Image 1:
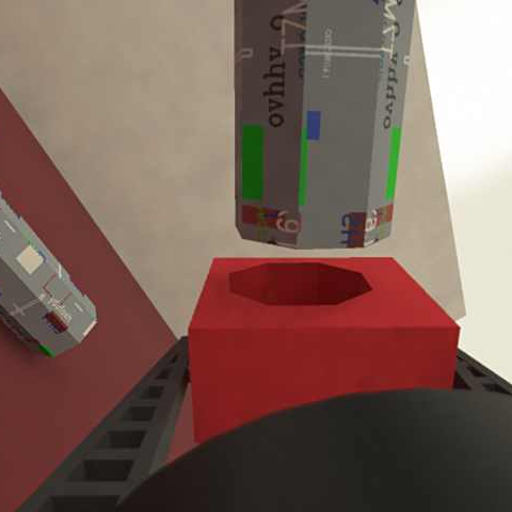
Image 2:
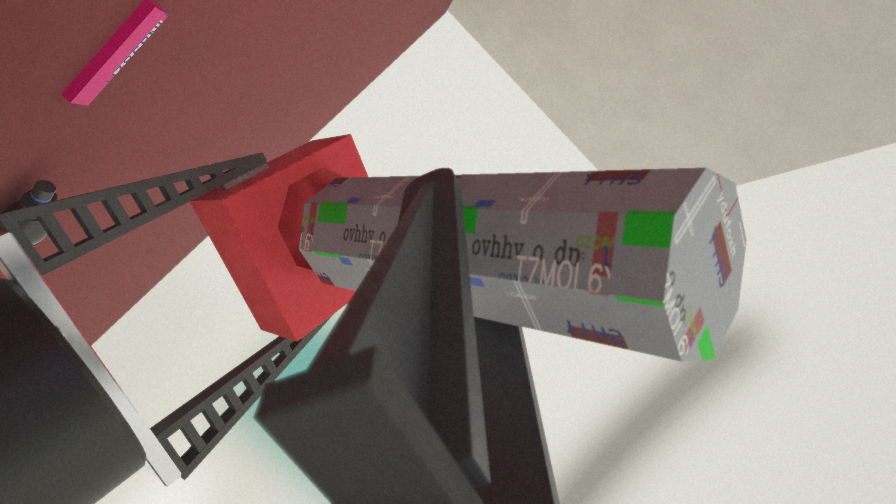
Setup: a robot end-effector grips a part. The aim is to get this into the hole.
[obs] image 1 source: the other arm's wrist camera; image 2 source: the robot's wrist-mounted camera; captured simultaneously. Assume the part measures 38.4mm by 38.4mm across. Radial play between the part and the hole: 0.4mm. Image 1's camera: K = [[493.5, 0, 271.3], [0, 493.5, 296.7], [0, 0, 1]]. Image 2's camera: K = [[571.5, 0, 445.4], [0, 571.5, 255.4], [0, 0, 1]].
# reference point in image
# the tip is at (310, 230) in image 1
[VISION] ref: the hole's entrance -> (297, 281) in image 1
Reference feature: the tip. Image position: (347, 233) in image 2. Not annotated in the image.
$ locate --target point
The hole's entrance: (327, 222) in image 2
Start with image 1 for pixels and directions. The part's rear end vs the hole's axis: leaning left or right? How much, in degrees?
right, 1°
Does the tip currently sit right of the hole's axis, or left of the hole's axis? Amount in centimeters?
right, 0.32 cm
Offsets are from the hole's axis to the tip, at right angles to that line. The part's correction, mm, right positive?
-3.2 mm
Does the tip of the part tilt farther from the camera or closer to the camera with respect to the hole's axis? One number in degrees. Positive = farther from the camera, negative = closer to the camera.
1
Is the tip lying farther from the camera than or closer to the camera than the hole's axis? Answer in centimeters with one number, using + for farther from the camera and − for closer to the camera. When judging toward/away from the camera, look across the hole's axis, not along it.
-0.24
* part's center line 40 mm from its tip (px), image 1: (318, 64)
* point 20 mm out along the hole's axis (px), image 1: (298, 209)
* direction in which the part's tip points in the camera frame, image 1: [-0.02, 0.94, 0.35]
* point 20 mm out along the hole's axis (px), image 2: (357, 222)
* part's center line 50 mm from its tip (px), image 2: (440, 242)
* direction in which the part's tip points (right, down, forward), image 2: [-0.69, -0.08, 0.72]
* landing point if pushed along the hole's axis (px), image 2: (325, 232)
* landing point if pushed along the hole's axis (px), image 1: (308, 284)
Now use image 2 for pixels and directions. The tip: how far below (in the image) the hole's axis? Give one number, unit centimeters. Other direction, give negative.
0.39
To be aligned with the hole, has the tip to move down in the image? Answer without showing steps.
no
